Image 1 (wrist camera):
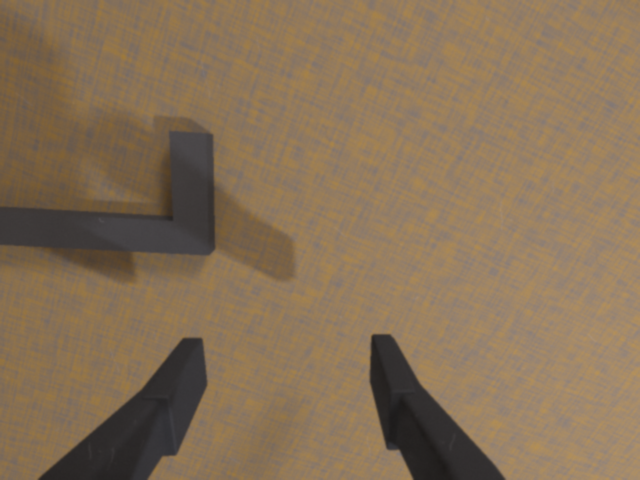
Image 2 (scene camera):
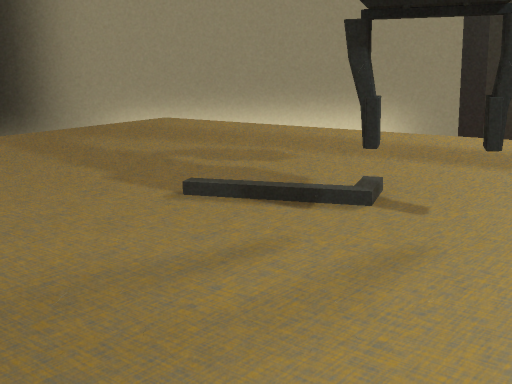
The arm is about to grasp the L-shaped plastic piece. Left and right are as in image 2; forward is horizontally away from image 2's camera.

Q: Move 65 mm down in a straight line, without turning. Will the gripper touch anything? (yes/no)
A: yes
